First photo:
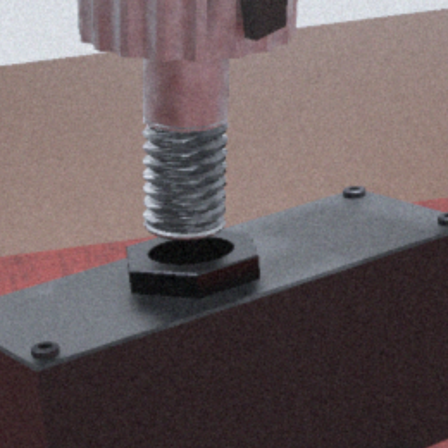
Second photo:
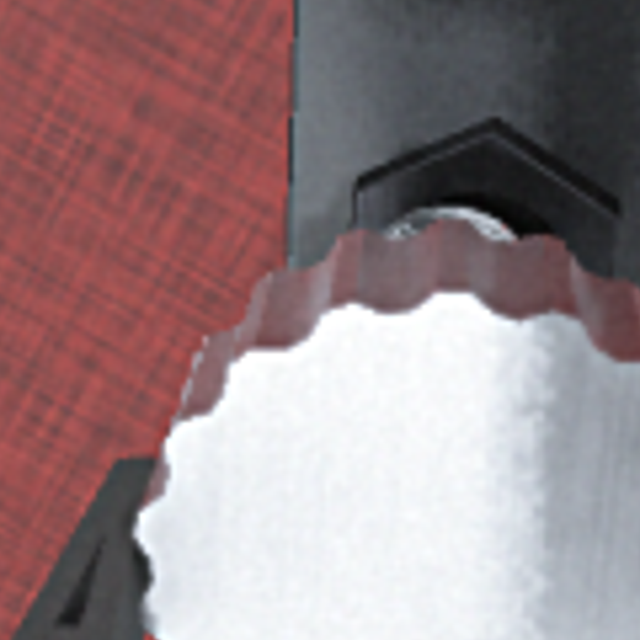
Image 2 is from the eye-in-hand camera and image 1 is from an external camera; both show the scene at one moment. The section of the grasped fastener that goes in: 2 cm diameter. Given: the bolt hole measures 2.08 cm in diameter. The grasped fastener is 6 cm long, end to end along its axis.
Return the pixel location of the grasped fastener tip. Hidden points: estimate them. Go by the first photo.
(184, 226)
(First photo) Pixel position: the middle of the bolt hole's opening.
(190, 250)
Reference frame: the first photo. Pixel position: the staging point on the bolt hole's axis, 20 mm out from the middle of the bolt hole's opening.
(184, 165)
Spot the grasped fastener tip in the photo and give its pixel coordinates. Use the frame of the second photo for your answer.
(446, 284)
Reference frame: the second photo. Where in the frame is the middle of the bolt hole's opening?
(479, 277)
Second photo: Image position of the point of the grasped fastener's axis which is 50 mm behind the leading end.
(444, 512)
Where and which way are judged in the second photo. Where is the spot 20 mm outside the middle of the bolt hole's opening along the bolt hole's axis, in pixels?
(462, 354)
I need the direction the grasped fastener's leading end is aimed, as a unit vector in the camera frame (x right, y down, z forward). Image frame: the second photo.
[0.02, -0.35, 0.94]
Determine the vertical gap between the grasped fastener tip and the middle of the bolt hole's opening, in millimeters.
4.9 mm
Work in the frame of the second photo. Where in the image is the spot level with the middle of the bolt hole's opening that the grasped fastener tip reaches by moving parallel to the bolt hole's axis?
(450, 267)
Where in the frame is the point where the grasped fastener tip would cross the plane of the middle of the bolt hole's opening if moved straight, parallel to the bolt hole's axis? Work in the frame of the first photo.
(185, 246)
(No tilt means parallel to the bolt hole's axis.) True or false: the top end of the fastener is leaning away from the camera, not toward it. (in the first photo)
False
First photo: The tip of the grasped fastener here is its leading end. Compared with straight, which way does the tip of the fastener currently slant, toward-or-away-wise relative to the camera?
Away from the camera
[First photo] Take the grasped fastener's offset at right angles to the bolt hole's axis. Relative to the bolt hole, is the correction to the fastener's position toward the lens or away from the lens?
Toward the lens
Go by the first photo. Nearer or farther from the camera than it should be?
farther
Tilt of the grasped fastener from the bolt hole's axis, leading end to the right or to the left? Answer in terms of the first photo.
Left
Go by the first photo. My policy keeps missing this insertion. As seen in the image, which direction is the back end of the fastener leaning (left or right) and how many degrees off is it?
Right, 5 degrees
